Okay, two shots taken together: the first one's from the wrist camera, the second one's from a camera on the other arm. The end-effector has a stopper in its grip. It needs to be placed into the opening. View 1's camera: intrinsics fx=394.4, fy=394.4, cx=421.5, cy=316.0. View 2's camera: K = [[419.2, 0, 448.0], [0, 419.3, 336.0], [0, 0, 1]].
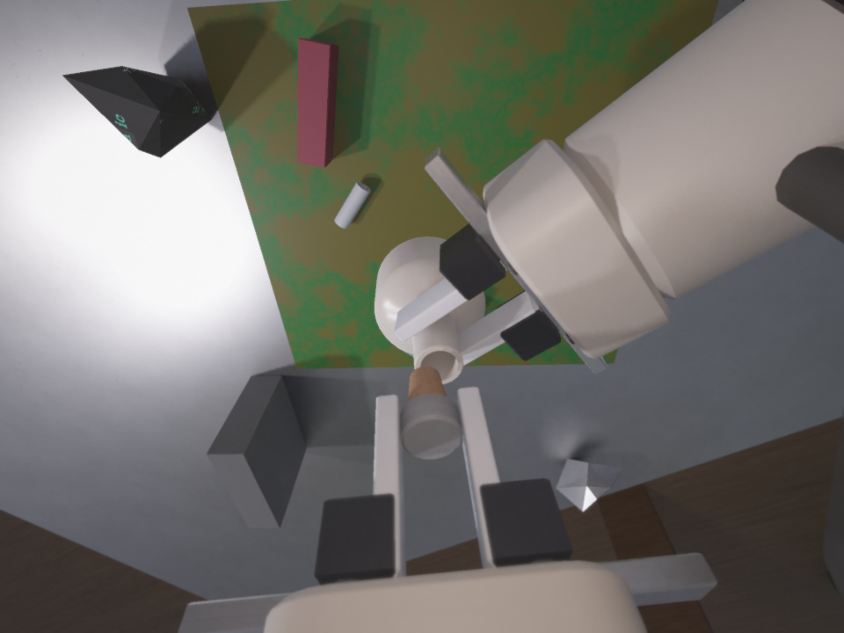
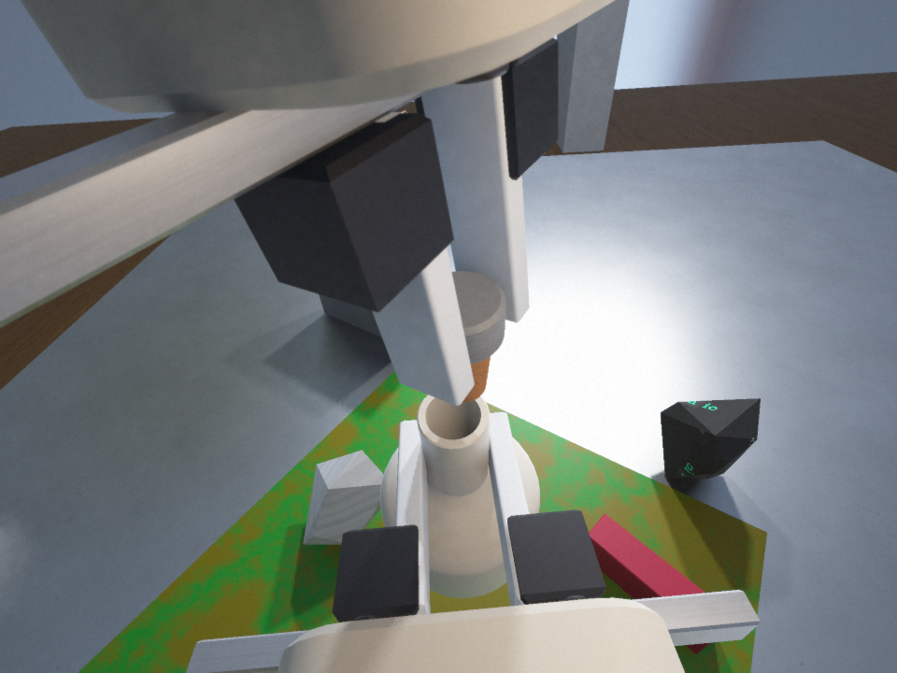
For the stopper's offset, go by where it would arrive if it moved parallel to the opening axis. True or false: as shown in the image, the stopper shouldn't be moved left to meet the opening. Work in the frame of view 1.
True
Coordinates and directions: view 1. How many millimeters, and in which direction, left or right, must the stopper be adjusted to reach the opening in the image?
6 mm, right
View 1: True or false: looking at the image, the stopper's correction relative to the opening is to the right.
True
